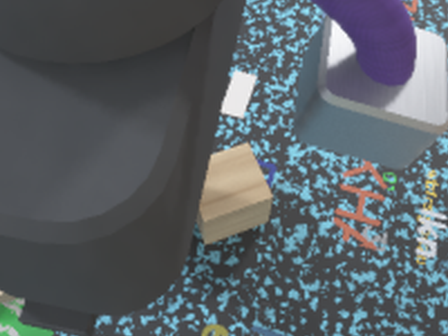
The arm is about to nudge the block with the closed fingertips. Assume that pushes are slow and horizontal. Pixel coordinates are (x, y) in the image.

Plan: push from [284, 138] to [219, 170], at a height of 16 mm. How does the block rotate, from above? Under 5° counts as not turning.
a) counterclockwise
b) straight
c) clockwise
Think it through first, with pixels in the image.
In the image, it goes mostly left.
The center of mass is at [226, 194].
The push's line passes above the center of mass.
Pushing left, above the center of mass, turns it counterclockwise.
Answer: a
